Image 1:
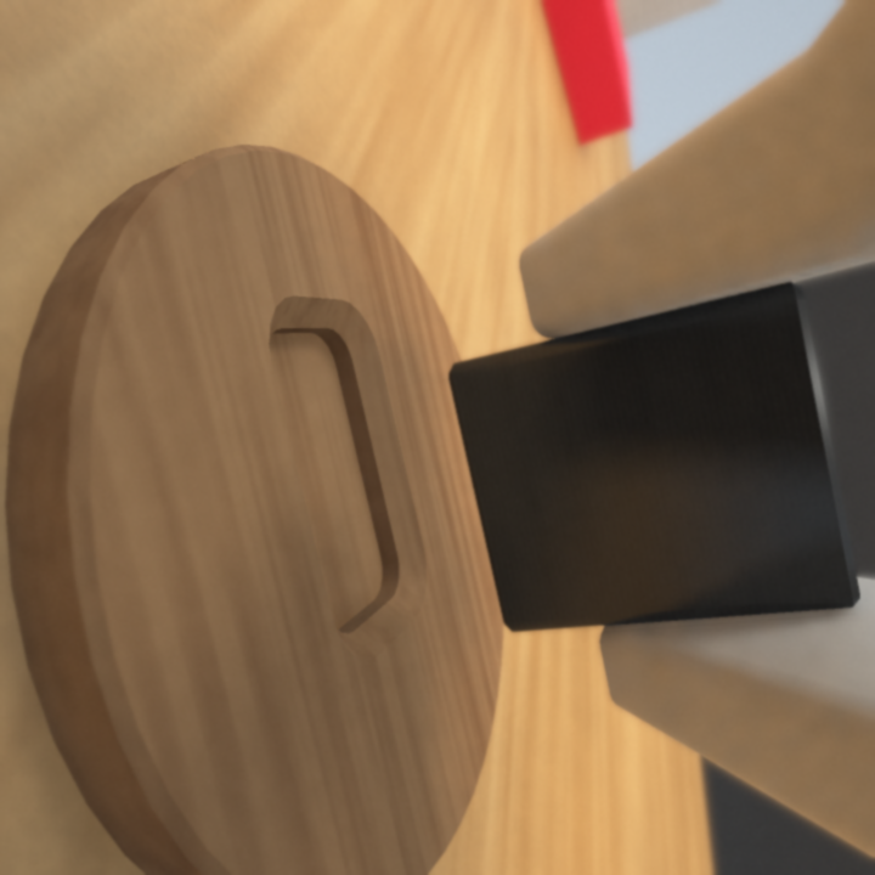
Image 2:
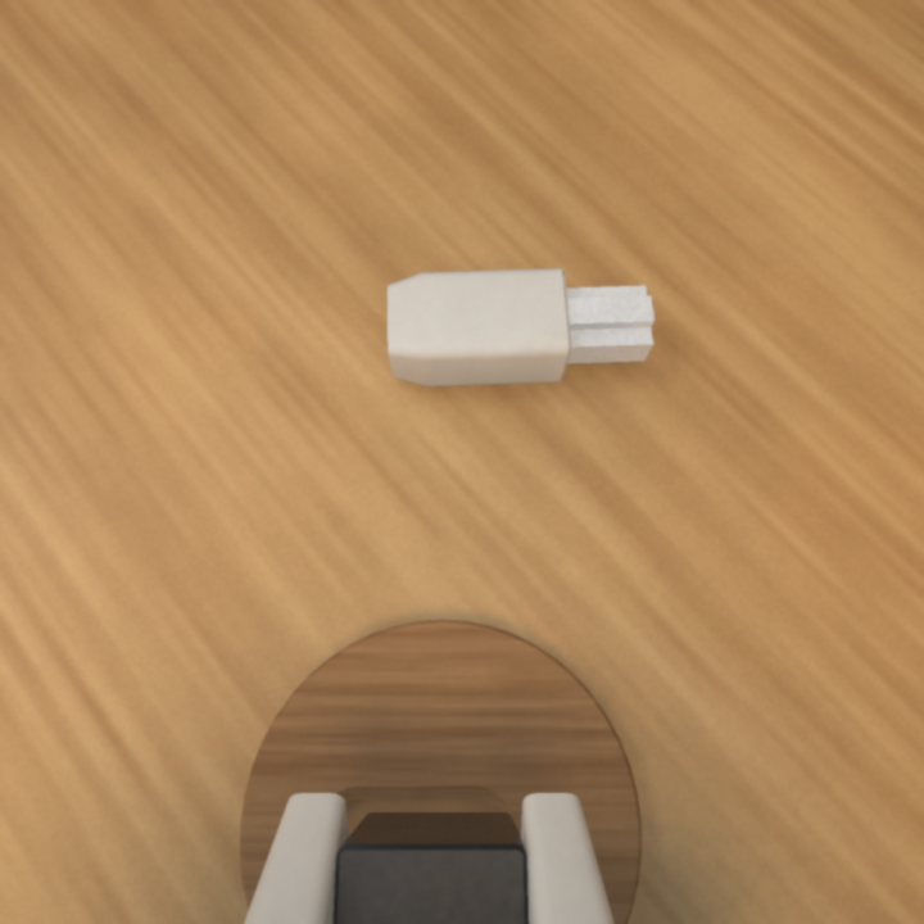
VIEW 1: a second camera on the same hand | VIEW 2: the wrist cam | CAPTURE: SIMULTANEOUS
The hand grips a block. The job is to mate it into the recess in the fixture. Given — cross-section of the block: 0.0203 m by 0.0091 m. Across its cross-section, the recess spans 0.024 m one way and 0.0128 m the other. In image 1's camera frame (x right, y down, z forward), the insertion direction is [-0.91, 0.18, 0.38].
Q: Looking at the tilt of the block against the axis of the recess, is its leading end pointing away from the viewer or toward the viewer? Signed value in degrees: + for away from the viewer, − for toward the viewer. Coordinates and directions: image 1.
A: 0
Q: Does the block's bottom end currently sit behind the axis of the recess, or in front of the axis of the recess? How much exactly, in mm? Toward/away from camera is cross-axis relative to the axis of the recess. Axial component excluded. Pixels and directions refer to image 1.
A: 2.3 mm behind
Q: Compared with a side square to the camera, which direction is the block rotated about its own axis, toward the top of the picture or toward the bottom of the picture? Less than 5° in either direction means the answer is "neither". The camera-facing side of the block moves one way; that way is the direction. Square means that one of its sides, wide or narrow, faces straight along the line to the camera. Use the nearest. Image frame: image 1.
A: down
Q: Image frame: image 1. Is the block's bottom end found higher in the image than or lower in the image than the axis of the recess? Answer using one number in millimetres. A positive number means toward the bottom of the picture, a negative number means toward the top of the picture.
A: 3.3
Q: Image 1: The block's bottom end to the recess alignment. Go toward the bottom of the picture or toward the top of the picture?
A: up
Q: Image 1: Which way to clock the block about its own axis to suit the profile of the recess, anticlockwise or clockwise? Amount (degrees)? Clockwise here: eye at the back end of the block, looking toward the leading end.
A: 0°
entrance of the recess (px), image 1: (359, 469)
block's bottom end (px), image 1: (492, 489)
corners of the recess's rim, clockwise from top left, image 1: (278, 322), (362, 323), (422, 585), (355, 645)
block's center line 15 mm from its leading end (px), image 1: (694, 457)
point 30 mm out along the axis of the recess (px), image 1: (765, 395)
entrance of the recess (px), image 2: (415, 848)
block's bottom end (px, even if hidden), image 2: (438, 849)
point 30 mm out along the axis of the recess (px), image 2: (398, 905)
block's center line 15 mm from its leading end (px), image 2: (434, 875)
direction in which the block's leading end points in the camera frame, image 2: [0.00, 0.31, 0.95]
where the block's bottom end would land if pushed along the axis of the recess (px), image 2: (440, 835)
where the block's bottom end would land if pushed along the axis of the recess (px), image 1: (379, 507)
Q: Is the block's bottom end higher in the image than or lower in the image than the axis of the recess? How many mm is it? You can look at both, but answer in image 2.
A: 1.8 mm higher
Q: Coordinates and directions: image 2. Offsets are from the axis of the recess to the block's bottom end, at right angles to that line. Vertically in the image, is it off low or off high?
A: High
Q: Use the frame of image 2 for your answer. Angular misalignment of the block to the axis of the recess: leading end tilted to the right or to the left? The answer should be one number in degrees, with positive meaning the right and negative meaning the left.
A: 0
